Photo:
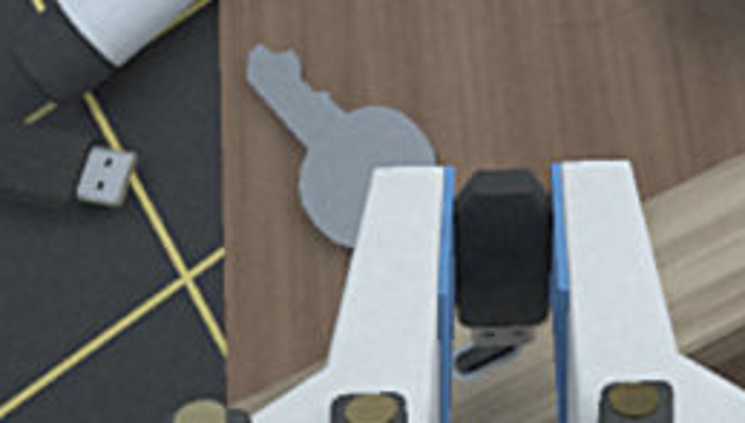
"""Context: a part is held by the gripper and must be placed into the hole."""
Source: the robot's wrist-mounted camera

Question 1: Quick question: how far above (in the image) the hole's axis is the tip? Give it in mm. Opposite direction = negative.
0.4
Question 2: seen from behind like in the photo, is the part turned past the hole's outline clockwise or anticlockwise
clockwise
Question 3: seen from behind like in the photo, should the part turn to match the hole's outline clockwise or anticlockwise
anticlockwise
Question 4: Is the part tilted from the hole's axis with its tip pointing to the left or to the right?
Left
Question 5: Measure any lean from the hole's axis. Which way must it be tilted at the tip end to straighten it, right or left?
right
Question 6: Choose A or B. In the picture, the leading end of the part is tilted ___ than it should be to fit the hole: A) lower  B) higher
A
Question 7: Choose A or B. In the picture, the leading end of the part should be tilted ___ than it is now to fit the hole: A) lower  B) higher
B
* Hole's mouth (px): [485, 353]
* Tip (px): [503, 337]
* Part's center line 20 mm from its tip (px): [503, 253]
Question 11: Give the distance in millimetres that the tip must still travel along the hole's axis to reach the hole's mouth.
Can't tell exactly from nearly end-on: roughly 0 to 20 mm. A look from the side would help.
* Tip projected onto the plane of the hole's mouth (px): [519, 349]
